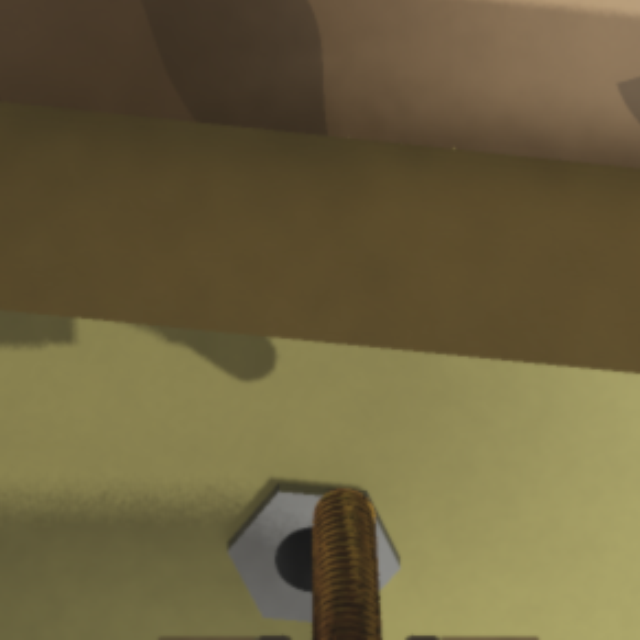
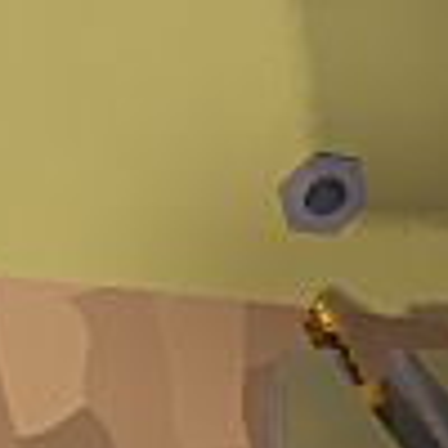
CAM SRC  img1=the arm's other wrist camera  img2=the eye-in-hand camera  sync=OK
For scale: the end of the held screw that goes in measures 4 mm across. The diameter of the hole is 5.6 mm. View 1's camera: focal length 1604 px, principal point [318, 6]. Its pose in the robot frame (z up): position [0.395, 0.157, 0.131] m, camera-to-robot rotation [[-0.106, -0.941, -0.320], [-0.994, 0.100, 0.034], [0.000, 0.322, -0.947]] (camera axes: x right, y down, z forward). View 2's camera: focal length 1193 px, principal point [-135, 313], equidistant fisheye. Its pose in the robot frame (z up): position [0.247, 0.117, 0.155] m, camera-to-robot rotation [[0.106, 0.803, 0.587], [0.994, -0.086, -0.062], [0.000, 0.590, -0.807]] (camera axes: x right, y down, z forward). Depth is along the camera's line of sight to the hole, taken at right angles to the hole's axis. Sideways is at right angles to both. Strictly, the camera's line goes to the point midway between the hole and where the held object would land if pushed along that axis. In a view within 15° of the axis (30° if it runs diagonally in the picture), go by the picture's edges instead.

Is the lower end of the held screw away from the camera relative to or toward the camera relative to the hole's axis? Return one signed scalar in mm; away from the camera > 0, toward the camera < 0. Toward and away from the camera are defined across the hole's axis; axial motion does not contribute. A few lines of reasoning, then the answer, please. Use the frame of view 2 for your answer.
View 2: tip at [316, 314], hole at [325, 196]
View 1: tip at [344, 513], hole at [314, 559]
Let g be the gap along the axis, d the offset away from view 2's camera, and s the offset to the right in view 2
s ≈ -7.9 mm
In view 2 it looks 11.4 mm out along the axis: 0.6 g + 0.8 d + 0.04 s = 11.4
In view 1 it looks -2.7 mm out along the axis: 0.61 g - 0.64 d + 0.47 s = -2.7
Solving: g = 9.5 mm, d = 7.5 mm
Answer: 7.5
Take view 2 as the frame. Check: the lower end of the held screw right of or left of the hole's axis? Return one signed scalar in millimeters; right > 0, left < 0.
-7.9
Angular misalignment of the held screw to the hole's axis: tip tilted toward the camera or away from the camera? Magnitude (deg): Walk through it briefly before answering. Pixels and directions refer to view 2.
If it were straight, the held screw would be seen about 41° from end-on
It's seen about 41° from end-on
Its rear end leans 41 - 41 = 0°
Answer: 0 degrees
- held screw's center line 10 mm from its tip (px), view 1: [346, 622]
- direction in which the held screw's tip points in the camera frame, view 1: [0.00, -0.32, 0.95]
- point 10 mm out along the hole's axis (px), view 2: [352, 241]
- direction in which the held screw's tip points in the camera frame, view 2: [0.00, -0.59, 0.81]
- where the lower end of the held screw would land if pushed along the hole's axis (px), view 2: [294, 270]
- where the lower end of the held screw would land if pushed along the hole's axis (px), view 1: [342, 428]
